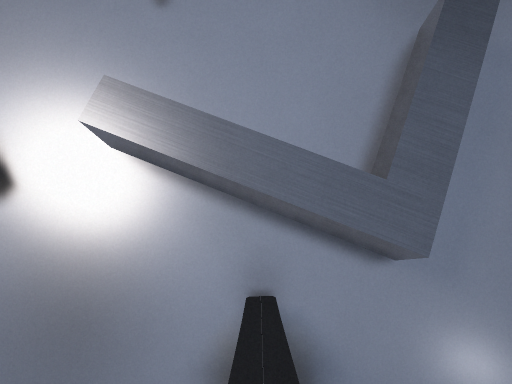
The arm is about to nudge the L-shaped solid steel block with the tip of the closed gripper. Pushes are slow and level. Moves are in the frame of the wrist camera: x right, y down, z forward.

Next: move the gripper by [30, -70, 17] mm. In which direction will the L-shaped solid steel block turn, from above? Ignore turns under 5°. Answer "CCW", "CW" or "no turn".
no turn
